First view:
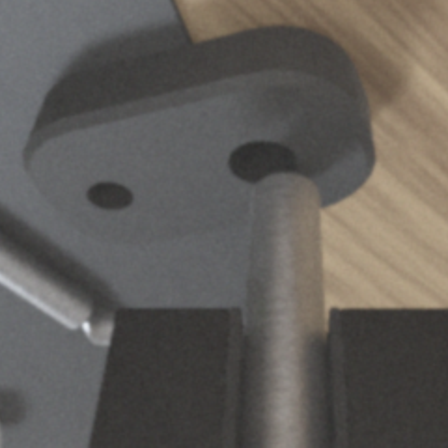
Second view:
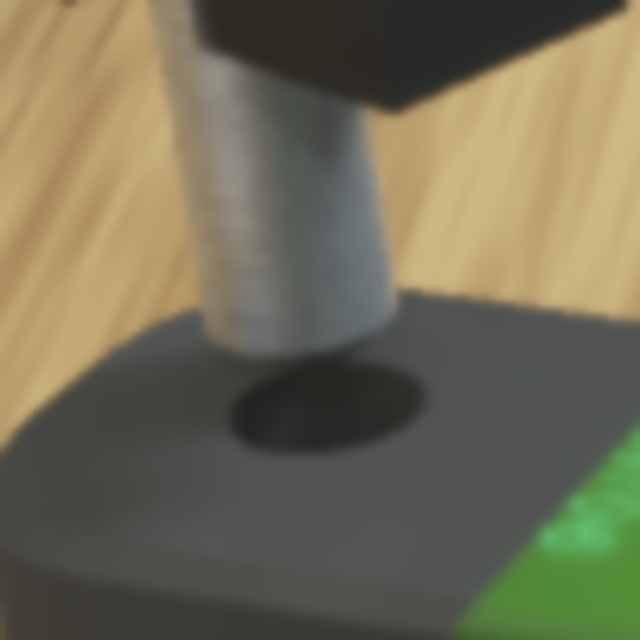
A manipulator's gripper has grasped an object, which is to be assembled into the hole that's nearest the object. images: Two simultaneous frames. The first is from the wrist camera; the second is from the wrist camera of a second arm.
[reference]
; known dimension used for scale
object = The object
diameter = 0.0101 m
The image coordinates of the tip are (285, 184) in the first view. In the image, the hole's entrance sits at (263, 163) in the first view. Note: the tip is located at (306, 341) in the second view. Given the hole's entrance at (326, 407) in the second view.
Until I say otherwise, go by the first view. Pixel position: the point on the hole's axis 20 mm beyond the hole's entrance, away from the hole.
(258, 302)

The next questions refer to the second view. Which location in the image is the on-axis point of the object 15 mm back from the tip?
(265, 87)

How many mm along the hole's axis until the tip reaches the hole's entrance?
2.2 mm

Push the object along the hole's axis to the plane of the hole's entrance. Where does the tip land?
(312, 377)

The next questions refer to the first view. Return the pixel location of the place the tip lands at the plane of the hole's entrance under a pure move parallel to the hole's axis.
(285, 171)

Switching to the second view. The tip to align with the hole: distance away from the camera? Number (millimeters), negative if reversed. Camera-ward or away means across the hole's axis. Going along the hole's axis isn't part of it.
-3.8

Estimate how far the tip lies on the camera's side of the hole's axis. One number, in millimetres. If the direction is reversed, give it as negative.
-3.8

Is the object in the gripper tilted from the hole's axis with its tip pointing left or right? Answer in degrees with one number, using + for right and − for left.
0
